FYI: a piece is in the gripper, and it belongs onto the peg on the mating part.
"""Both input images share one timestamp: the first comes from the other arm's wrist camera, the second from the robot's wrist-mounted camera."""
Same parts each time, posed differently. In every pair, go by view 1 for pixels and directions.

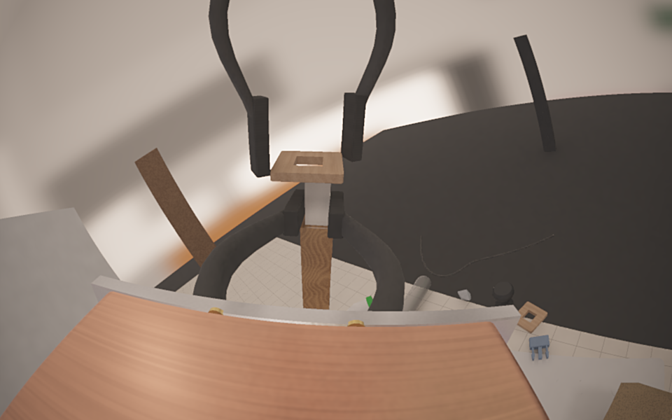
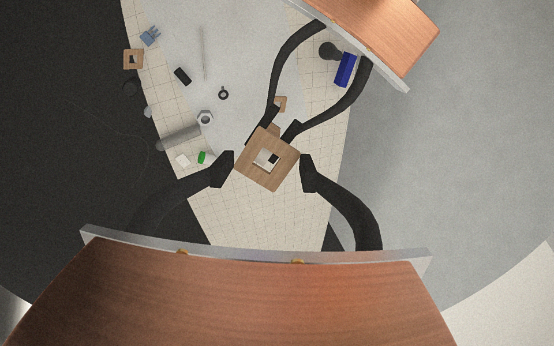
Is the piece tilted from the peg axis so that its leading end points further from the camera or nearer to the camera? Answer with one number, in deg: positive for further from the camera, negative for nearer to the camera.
0
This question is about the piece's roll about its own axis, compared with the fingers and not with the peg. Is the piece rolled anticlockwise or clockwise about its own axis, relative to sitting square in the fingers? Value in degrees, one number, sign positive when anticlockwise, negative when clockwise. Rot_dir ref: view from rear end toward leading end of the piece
-31
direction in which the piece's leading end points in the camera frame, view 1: [-0.05, 0.86, 0.50]

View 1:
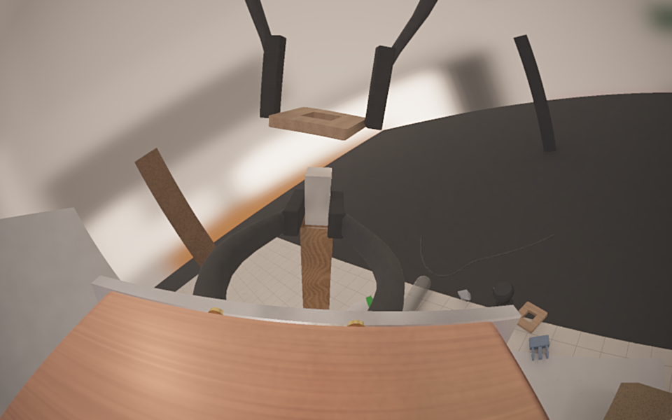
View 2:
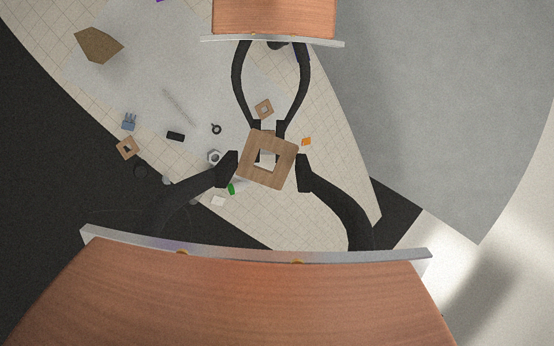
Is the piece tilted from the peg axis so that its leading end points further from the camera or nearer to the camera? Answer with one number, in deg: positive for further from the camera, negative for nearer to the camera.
1
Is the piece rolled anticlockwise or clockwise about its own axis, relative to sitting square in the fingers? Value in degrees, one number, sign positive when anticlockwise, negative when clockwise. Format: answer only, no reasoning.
-19
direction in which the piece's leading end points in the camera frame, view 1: [-0.12, 0.85, 0.50]

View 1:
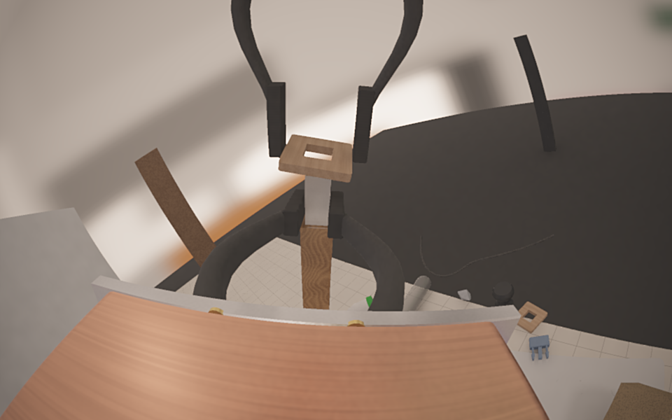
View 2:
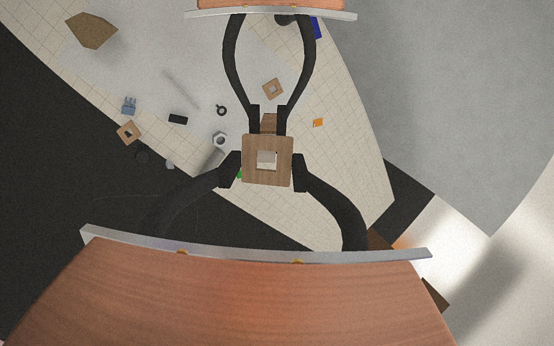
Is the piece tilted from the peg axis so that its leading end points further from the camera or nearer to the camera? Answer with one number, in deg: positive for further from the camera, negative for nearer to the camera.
9
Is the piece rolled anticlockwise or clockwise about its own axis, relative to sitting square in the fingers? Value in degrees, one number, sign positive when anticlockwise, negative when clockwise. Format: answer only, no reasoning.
-1
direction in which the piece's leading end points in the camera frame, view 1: [-0.17, 0.76, 0.62]

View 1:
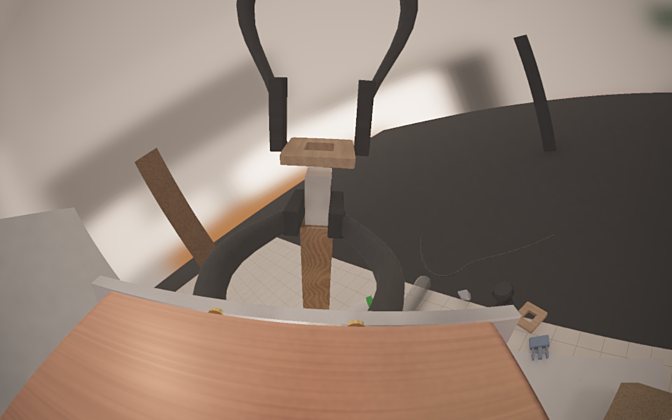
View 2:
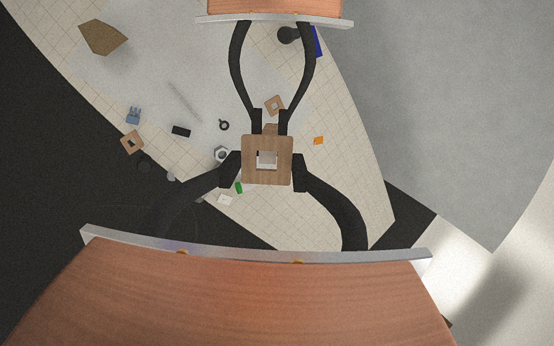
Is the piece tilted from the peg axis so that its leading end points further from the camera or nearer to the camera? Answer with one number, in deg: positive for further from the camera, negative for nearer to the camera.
0
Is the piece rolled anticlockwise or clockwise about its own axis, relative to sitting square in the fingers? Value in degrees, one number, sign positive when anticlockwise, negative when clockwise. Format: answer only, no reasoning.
0
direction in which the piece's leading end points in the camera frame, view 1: [-0.05, 0.86, 0.50]

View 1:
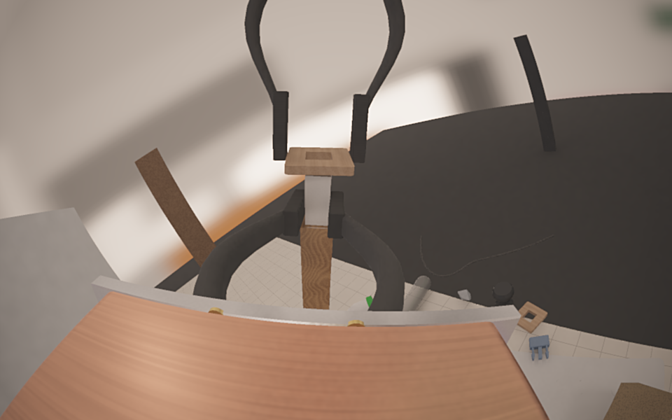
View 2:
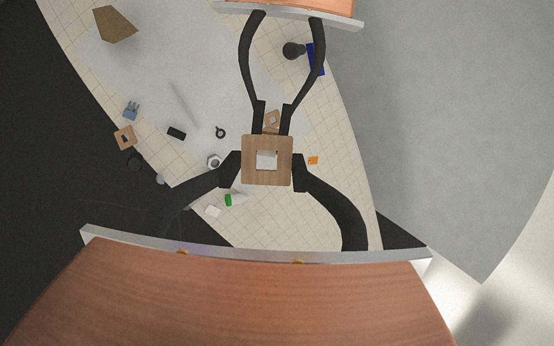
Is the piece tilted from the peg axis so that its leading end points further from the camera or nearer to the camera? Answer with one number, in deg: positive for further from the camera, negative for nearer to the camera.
-1
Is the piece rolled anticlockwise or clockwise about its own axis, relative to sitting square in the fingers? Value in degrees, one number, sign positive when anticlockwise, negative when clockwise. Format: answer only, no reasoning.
0
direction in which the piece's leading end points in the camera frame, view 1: [-0.06, 0.87, 0.49]

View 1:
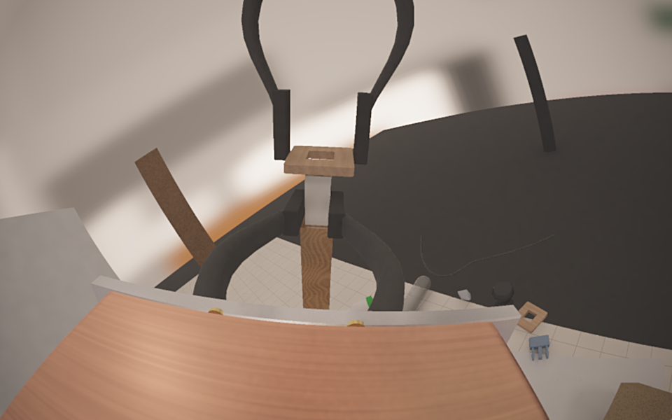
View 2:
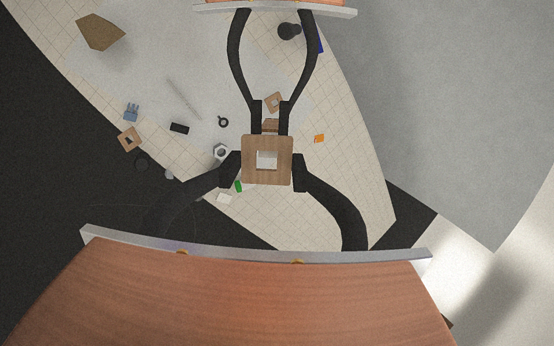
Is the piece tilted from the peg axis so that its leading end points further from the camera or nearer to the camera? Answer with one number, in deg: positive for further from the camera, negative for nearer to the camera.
0
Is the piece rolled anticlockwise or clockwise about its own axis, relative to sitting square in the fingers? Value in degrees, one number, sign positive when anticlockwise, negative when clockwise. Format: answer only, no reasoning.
0
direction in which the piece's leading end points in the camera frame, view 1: [-0.05, 0.86, 0.50]
